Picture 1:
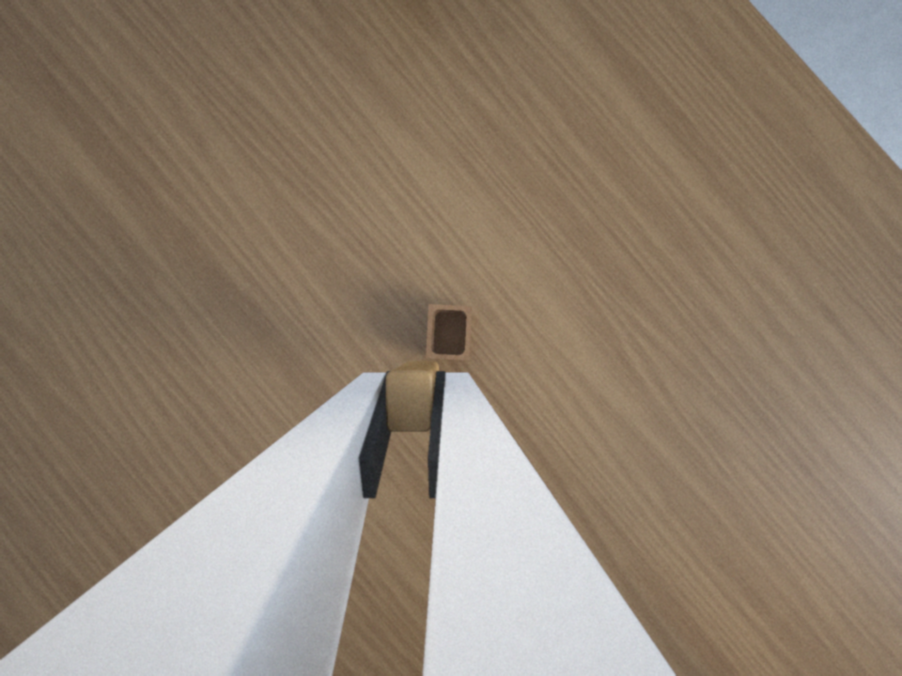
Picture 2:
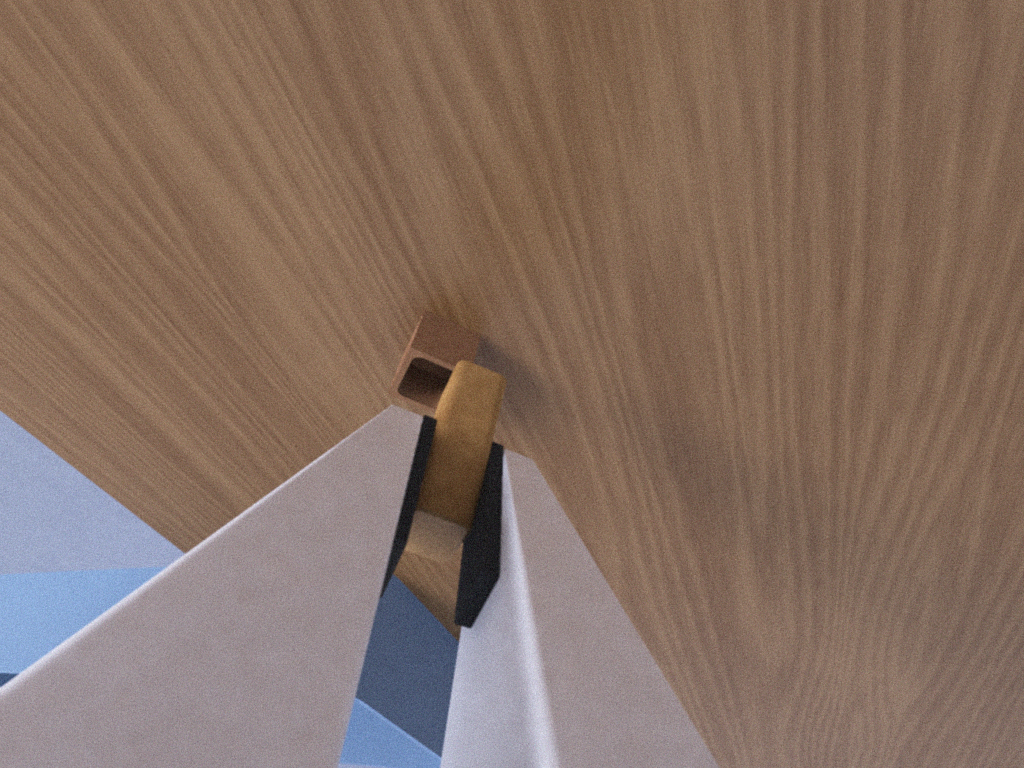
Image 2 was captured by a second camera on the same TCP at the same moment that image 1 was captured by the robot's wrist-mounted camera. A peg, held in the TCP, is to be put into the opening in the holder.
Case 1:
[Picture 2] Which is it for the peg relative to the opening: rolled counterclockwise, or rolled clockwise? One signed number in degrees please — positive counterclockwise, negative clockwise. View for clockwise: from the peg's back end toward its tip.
3

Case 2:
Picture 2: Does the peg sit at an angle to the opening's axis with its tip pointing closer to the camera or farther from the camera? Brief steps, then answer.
Tip at [473, 388]
30 mm back along its center line: [434, 523]
If it were straight, that would be at [436, 527]
The difference has a component of 2.8 px closer to the camera
At about 3.26 px/mm, that's 2.8 / 3.26 = 0.9 mm
Its back end leans asin(0.9 / 30) = 2° that way, so its tip points farther from the camera
Final answer: Farther

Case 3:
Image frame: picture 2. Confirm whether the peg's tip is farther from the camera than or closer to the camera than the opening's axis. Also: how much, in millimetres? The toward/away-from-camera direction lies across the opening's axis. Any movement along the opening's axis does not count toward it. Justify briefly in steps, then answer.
Tip at [473, 388], opening at [427, 384]
Gap along the axis ≈ 9.9 mm
Pushed straight in, it lands at [482, 352]
Its miss has a component of 46.3 px closer to the camera
Scale that way ≈ 3.31 px/mm
Offset = 46.3 / 3.31 = 14.0 mm
Final answer: Closer, 14.0 mm
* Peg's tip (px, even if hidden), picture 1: [421, 383]
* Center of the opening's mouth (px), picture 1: [448, 332]
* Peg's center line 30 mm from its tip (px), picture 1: [410, 399]
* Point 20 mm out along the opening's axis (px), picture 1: [445, 329]
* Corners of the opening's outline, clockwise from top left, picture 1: [432, 309], [467, 310], [464, 355], [430, 353]
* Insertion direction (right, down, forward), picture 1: [0.02, 0.01, 1.00]
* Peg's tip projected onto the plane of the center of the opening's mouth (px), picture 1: [425, 380]

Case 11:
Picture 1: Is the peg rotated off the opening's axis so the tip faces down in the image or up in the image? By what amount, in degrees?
Up, 2°

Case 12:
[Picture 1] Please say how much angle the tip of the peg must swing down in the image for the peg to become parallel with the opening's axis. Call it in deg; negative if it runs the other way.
2
